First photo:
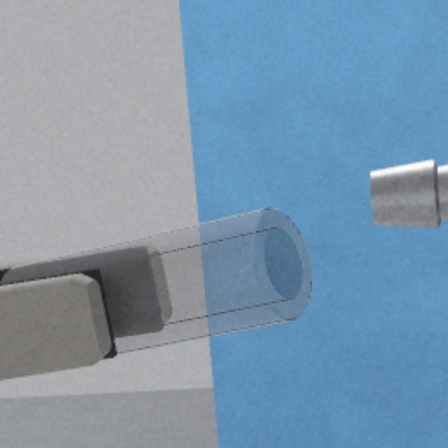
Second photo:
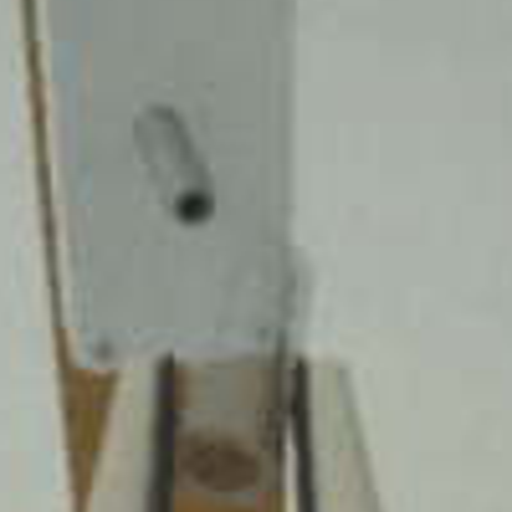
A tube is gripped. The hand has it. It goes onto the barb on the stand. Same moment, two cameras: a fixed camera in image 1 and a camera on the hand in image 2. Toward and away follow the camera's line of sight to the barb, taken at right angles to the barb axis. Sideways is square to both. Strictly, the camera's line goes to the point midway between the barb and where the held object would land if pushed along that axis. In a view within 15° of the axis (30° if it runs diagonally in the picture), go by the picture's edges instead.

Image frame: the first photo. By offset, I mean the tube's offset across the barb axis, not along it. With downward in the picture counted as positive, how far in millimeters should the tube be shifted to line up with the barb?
-6.5 mm
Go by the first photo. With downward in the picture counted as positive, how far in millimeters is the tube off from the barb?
+6.5 mm
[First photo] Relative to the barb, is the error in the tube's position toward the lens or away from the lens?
Toward the lens
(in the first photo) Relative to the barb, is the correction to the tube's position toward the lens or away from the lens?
Away from the lens
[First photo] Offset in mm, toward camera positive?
7.0 mm
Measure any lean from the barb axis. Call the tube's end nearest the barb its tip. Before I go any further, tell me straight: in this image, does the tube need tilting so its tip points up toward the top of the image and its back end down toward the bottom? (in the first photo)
No
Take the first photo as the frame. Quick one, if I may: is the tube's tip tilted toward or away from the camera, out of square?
Toward
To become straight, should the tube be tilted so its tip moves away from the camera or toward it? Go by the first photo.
It should be tilted so its tip moves away from the camera.
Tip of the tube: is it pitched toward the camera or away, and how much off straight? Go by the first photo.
Toward, 23°
